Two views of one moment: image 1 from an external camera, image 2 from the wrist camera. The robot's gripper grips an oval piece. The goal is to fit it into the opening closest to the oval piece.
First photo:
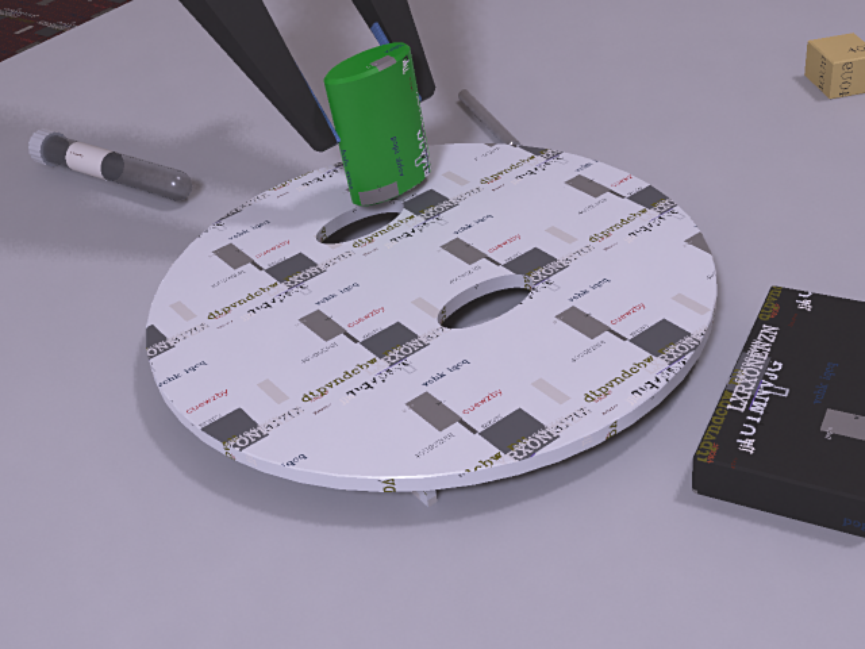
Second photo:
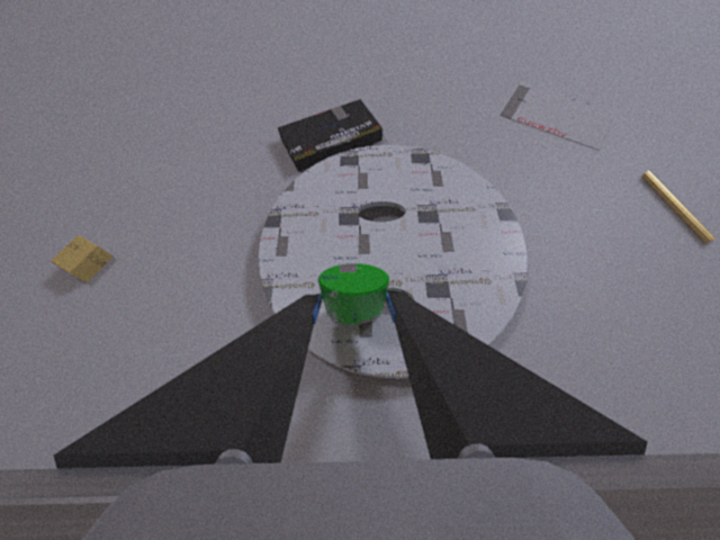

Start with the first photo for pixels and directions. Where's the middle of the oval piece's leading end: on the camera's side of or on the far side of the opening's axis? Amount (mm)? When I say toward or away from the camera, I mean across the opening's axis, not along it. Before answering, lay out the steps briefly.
The first photo: bottom at (392, 186), opening at (360, 221)
The second photo: bottom at (354, 311), opening at (386, 300)
Let g be the gap along the axis, d the offset away from the first photo's camera, and s the offset to the right in the first photo
s ≈ 13.0 mm
In the first photo it looks 10.3 mm out along the axis: 0.86 g + 0.51 d - 0.01 s = 10.3
In the second photo it looks -8.3 mm out along the axis: 0.36 g - 0.86 d + 0.35 s = -8.3
Solving: g = 2.6 mm, d = 16.0 mm
=> Far side, 16.0 mm
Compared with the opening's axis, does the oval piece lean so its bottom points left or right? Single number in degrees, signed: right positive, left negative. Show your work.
Bottom at (392, 186)
30 mm back along its center line: (376, 110)
If it were straight, that would be at (381, 109)
The difference has a component of 4.4 px left
At about 2.96 px/mm, that's 4.4 / 2.96 = 1.5 mm
Its back end leans asin(1.5 / 30) = 3° that way, so its bottom points right
=> 3
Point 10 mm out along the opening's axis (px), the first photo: (356, 196)
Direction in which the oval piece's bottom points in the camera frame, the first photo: [0.16, 0.78, 0.60]
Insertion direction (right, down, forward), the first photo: [0.11, 0.79, 0.60]
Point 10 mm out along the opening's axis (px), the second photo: (386, 294)
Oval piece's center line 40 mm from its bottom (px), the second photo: (353, 285)
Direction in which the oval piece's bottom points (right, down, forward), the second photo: [-0.01, 0.43, 0.90]
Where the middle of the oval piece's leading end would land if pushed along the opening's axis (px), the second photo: (354, 312)
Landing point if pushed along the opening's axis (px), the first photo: (393, 192)
